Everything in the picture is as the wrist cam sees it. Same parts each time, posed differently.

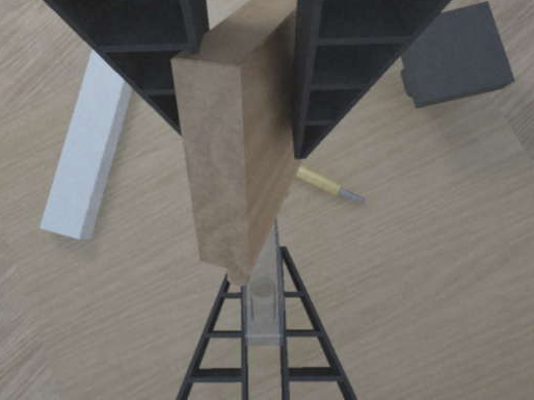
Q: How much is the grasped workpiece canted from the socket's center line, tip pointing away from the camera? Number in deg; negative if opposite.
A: 0
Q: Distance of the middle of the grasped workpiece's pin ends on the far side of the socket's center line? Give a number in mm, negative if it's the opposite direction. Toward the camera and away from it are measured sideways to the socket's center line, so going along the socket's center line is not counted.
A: 0
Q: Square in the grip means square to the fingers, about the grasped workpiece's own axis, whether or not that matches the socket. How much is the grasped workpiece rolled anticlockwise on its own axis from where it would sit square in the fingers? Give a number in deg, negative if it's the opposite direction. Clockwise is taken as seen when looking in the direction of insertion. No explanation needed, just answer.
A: -21
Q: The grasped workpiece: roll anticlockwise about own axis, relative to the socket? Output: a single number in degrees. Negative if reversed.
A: -21
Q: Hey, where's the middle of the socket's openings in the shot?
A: [261, 237]
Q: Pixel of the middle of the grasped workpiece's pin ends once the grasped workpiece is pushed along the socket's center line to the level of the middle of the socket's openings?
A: [261, 237]
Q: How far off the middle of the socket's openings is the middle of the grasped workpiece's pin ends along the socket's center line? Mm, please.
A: 3 mm

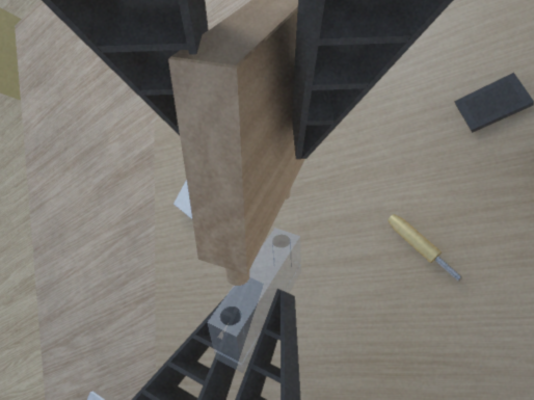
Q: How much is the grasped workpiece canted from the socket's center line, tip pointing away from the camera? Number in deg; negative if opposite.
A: 2
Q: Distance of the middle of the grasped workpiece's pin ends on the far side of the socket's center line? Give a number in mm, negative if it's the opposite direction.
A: -6
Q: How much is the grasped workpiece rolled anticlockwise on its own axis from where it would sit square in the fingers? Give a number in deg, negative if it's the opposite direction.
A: -22
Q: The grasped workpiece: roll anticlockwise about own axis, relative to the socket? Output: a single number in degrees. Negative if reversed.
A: 8
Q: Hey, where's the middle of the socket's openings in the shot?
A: [258, 275]
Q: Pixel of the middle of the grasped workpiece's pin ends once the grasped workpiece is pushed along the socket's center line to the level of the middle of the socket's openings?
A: [267, 285]
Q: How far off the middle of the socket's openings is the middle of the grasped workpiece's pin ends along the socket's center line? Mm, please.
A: 28 mm

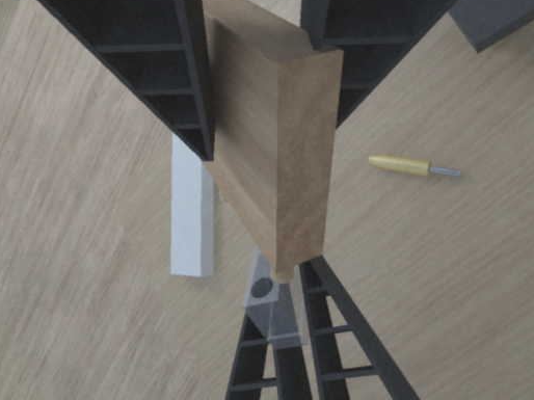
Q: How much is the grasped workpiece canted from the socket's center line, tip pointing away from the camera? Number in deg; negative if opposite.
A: 15
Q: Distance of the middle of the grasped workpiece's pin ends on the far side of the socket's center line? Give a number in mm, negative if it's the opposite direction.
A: 0
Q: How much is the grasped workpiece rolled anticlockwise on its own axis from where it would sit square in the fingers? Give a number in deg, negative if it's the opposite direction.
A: 26
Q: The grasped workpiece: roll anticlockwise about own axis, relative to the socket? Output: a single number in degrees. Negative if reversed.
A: 34
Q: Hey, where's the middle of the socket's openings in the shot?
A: [269, 240]
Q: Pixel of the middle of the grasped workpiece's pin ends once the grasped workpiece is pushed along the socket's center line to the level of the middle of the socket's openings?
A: [262, 246]
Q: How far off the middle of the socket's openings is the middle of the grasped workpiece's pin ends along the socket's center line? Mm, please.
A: 7 mm

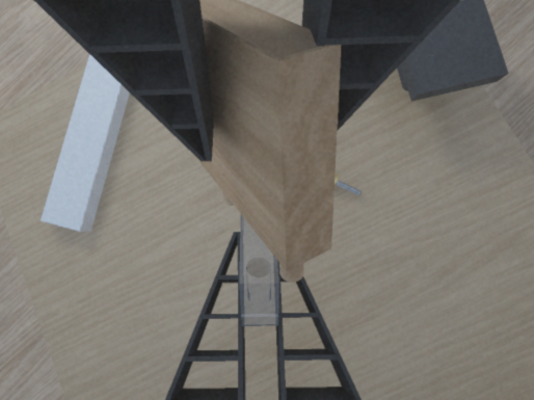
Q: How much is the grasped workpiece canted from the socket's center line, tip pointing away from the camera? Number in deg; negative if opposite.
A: -1
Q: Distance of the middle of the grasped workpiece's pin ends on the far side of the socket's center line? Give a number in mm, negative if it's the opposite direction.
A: -6
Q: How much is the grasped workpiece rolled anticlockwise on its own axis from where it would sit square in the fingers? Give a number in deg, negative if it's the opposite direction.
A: 28
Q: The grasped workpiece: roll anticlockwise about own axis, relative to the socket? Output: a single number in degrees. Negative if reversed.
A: 28
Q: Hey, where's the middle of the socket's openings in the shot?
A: [257, 221]
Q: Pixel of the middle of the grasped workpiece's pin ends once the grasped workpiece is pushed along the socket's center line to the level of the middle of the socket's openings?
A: [259, 234]
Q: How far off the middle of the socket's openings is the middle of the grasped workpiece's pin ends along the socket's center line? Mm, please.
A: 1 mm

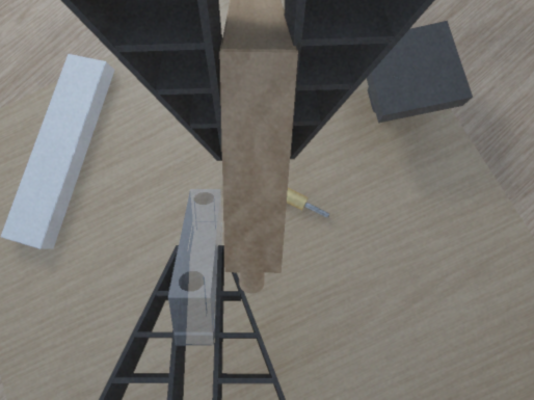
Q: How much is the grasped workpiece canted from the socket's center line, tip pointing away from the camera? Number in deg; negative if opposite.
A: 0
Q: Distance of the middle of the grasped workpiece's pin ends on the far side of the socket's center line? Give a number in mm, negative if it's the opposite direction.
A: -3
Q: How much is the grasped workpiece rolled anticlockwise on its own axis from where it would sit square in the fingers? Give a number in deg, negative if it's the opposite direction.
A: 0
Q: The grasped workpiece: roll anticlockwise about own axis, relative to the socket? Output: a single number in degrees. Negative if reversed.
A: 0
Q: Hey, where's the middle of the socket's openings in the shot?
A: [198, 234]
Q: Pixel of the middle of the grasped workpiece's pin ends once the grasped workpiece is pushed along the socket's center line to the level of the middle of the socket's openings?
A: [251, 238]
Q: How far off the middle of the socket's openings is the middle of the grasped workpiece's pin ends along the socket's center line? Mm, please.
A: 0 mm

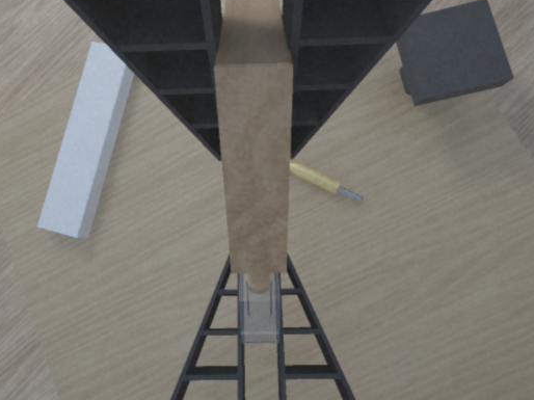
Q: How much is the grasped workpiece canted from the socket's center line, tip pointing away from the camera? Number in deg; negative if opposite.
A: 0
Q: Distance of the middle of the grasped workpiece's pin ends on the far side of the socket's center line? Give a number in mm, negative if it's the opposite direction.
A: 0
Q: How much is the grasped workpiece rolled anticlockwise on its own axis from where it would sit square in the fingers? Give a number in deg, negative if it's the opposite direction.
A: 0
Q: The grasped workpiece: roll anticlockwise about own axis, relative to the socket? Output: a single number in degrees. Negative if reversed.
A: 0
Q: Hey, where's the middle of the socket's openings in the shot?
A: [257, 234]
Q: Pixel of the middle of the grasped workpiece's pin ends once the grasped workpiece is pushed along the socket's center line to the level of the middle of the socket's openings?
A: [257, 234]
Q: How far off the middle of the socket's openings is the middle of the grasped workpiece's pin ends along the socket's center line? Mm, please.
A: 1 mm
